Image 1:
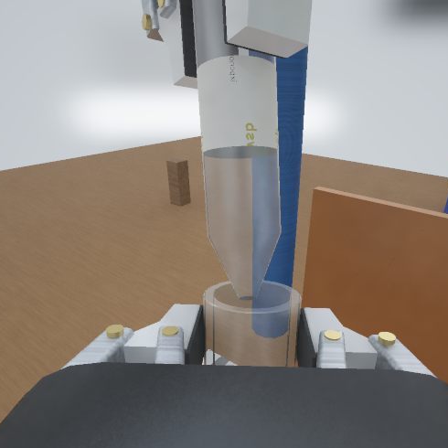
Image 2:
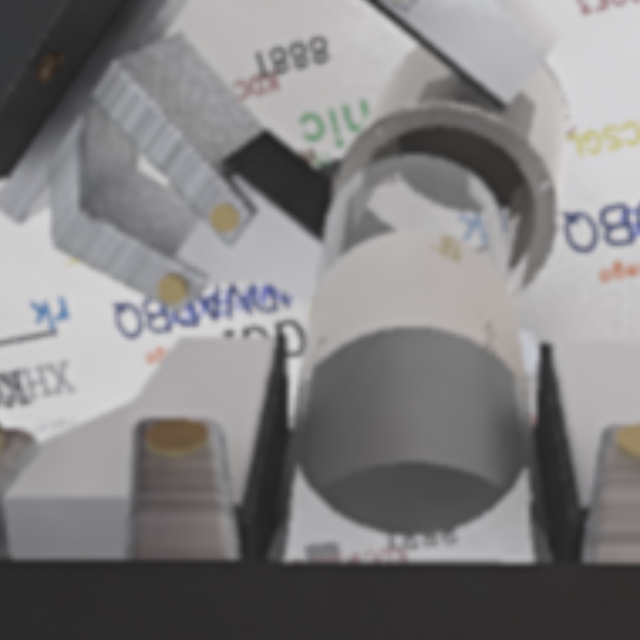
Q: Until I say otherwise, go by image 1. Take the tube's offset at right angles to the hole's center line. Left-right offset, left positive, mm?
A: 2 mm

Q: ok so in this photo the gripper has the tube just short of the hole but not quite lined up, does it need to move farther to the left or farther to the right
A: farther to the right

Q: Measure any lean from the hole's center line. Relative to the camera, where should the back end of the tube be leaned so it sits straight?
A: Toward the camera

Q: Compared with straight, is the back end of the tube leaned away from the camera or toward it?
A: Away from the camera

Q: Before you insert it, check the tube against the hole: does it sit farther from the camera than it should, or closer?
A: Closer

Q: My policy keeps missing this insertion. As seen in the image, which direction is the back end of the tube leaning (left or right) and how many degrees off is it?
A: Left, 4.2 degrees

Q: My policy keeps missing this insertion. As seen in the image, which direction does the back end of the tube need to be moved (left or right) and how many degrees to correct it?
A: Right, 4.2 degrees
